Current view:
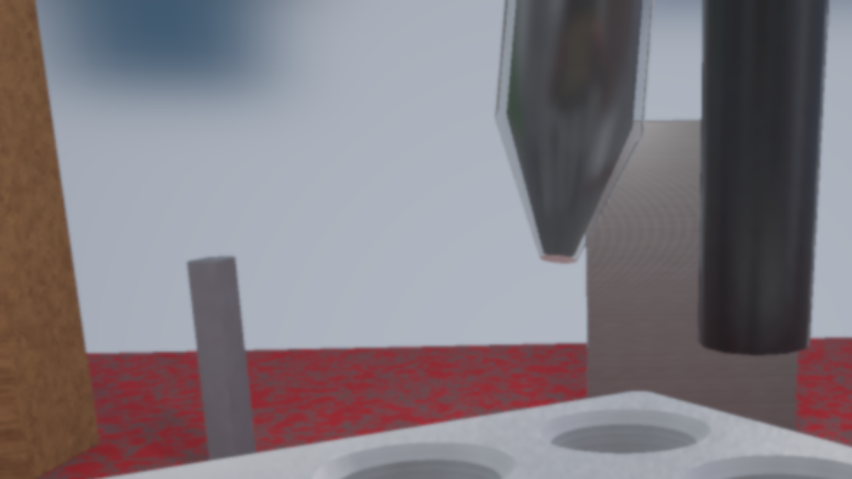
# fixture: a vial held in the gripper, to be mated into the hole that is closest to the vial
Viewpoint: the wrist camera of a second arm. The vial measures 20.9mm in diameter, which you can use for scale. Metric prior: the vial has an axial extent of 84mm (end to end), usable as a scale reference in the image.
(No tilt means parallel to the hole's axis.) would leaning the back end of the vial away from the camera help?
no
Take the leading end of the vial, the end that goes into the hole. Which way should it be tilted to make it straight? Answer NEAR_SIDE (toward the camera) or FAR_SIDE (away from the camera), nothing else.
FAR_SIDE
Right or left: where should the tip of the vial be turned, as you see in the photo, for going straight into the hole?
right
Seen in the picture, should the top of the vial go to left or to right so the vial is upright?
left
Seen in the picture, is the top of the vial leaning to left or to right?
right
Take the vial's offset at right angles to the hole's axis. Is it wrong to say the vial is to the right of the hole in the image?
Yes
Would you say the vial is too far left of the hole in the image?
Yes
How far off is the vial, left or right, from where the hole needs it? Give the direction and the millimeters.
9.0 mm left
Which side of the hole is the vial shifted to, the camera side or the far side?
The camera side, 1.5 mm.
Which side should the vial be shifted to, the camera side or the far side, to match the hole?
The far side, 1.5 mm.
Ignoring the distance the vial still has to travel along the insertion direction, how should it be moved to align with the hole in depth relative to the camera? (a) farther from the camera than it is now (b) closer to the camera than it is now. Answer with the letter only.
a
